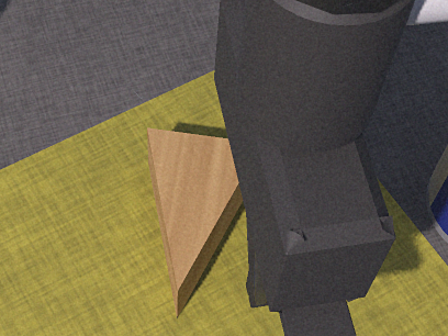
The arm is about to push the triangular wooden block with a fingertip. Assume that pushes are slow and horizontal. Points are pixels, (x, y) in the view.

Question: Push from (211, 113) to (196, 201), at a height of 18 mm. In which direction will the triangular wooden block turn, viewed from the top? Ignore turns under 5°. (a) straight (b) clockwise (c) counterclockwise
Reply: a
